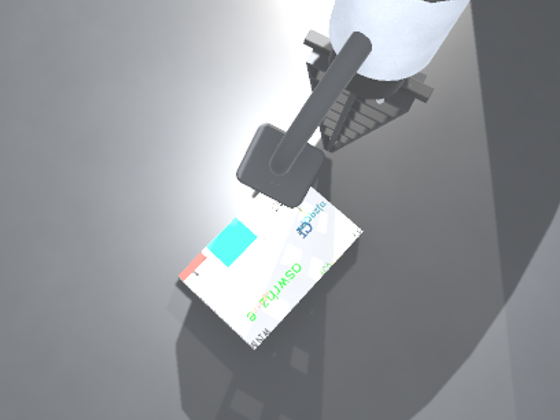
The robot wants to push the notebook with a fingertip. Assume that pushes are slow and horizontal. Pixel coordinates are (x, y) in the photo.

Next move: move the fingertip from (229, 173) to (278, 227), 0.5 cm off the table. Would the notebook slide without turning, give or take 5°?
No.
